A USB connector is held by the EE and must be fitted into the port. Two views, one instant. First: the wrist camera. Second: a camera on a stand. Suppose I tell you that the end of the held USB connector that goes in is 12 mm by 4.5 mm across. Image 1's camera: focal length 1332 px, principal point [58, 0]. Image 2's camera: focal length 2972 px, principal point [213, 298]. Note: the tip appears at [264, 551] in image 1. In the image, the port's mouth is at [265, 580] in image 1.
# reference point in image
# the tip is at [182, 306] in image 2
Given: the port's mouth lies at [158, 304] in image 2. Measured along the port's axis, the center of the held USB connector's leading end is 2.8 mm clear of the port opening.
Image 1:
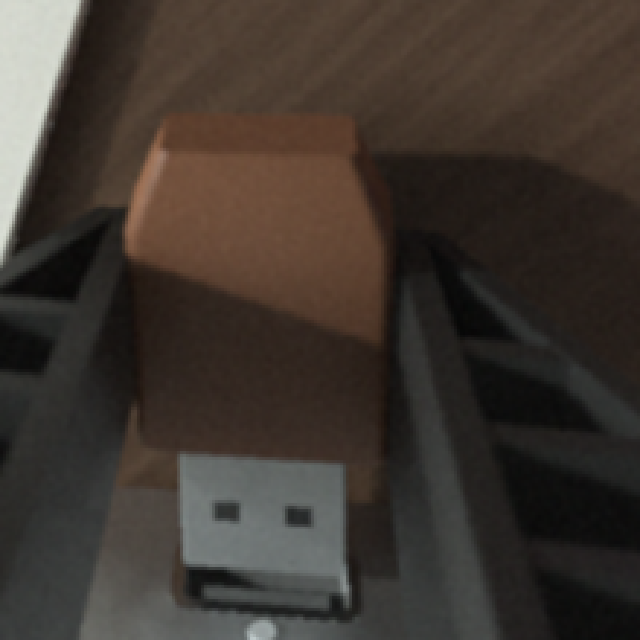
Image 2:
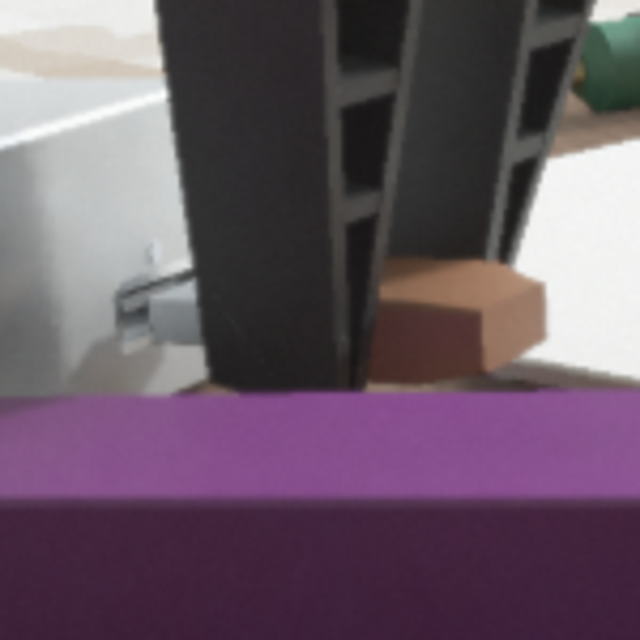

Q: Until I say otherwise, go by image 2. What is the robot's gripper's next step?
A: It's lined up and straight, so push it straight in.
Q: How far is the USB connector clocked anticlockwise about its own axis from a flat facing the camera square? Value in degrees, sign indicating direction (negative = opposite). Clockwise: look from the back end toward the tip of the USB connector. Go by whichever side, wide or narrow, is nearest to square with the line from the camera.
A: 15
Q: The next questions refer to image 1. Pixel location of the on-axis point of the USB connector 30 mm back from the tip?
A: [258, 212]
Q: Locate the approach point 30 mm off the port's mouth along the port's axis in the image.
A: [259, 248]
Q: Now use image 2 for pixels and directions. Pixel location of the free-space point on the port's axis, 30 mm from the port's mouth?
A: [429, 320]
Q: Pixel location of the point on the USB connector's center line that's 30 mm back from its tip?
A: [457, 322]
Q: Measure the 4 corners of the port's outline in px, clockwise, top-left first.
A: [119, 294], [191, 266], [195, 314], [124, 344]
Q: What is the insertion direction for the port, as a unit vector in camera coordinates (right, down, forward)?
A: [-0.84, -0.05, 0.54]
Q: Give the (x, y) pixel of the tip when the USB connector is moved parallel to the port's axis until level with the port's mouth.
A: [158, 305]
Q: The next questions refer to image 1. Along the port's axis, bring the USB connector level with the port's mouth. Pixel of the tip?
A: [264, 579]
